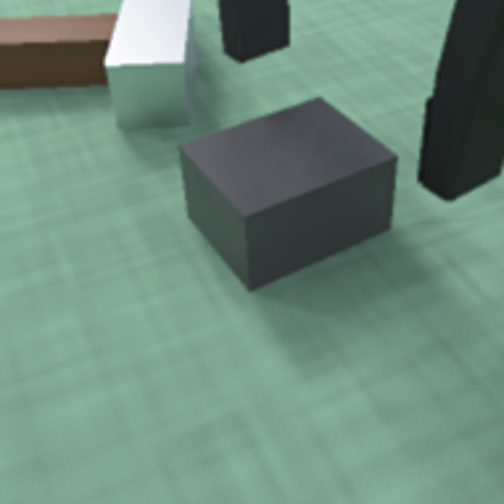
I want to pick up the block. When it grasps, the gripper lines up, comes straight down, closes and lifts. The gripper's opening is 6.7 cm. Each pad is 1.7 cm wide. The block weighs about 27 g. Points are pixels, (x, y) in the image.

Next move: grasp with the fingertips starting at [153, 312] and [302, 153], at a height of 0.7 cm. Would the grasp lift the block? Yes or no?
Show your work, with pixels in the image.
Way in: a finger hits the block at [331, 111].
Answer: No
